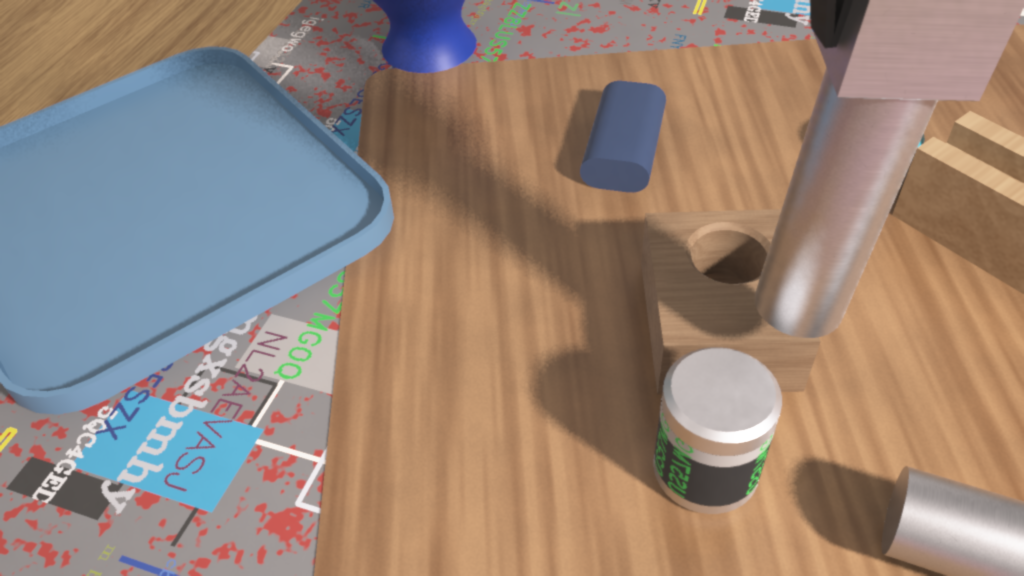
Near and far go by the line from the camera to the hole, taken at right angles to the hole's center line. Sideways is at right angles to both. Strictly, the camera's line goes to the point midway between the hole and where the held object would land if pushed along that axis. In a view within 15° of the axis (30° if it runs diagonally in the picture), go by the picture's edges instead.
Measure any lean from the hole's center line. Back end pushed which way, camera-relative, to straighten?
Toward the camera.

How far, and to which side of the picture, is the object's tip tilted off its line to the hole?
2.9° to the left

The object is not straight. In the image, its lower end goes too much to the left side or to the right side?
left

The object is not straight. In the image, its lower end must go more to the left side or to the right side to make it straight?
right

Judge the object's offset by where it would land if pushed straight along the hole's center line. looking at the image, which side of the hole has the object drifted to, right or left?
right

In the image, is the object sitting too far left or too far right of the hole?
Right

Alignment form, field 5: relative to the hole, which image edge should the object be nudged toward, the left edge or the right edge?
Left edge

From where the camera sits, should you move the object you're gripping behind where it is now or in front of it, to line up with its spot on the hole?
Behind

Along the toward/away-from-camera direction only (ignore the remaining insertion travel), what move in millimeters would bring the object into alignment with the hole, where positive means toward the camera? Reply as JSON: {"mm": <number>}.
{"mm": -36}
